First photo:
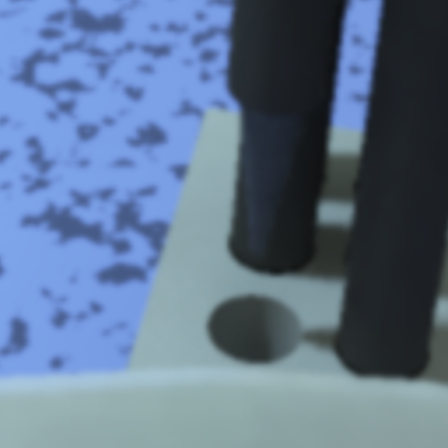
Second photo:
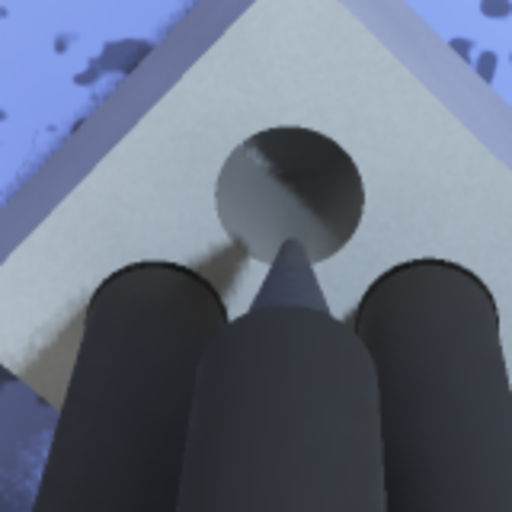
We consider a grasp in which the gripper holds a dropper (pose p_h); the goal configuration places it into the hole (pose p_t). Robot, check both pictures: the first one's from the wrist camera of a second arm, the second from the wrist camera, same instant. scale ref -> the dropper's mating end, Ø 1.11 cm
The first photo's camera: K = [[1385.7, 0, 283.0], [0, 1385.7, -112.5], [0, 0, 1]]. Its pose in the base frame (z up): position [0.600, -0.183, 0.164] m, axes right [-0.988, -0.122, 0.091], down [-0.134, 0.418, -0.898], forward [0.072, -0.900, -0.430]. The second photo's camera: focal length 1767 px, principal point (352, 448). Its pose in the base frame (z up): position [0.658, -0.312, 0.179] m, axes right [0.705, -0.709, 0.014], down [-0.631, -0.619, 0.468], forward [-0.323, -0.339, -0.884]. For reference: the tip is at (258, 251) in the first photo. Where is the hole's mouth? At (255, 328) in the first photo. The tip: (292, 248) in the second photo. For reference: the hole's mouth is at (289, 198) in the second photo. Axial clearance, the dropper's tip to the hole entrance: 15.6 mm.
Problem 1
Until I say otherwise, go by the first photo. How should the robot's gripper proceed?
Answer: It's lined up and straight, so guide it straight in.
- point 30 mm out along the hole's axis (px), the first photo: (271, 177)
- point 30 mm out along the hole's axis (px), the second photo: (284, 313)
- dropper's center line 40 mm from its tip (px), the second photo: (284, 441)
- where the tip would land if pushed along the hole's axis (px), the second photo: (294, 193)
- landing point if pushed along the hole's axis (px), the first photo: (250, 327)
